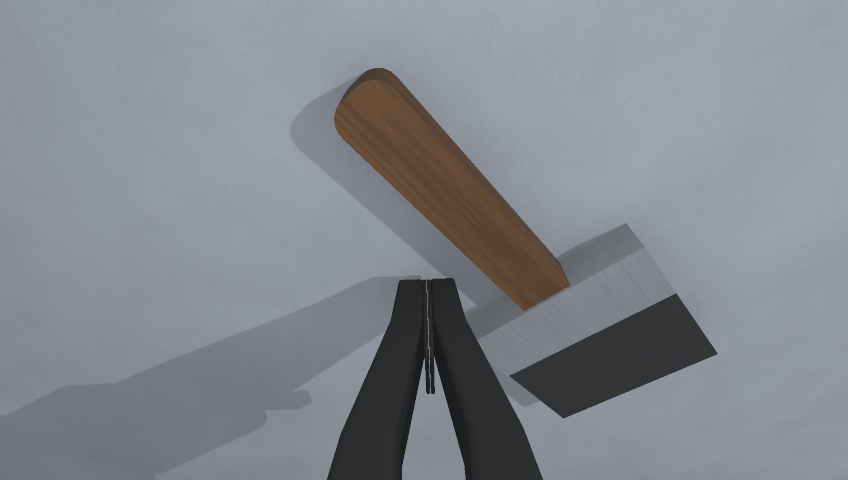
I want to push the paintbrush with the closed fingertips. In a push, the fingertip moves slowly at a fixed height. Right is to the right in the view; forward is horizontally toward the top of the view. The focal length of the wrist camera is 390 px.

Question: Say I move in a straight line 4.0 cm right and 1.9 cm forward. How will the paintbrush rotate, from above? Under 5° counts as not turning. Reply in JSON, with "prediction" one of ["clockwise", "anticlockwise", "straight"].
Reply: {"prediction": "clockwise"}

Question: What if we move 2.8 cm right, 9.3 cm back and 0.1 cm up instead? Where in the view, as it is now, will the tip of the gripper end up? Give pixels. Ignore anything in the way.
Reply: [484, 437]

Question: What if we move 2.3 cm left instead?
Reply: [360, 299]

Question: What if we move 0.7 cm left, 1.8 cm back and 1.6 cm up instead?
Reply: [407, 371]

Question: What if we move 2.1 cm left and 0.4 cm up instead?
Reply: [364, 308]
